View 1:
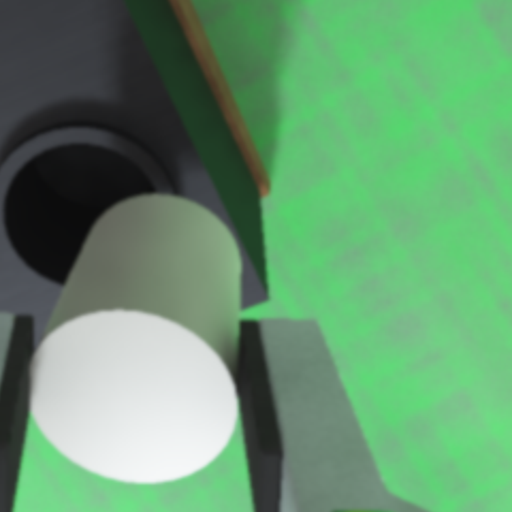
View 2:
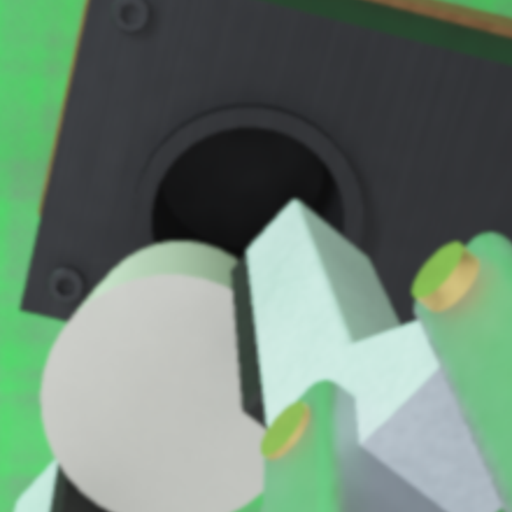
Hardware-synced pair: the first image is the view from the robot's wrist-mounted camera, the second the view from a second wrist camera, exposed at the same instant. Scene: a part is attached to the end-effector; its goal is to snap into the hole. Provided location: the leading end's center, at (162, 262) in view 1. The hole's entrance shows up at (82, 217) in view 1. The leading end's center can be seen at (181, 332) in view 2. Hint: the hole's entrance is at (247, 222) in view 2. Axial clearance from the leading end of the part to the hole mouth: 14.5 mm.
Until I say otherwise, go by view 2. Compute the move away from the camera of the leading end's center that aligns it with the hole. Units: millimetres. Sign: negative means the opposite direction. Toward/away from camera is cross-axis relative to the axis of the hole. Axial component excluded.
-9.8
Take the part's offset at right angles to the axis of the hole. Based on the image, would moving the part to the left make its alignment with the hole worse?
Yes
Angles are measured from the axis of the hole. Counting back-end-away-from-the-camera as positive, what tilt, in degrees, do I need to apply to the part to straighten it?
7 degrees
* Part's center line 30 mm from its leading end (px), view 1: (132, 390)
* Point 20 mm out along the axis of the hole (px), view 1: (68, 276)
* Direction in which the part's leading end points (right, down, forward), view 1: [0.18, -0.44, 0.88]
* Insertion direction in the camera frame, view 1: [0.10, -0.36, 0.93]
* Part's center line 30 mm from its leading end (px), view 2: (171, 398)
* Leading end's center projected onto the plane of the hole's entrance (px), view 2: (182, 295)
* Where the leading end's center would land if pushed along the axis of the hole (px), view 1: (166, 220)
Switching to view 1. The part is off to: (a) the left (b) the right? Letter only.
b
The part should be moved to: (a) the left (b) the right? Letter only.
a
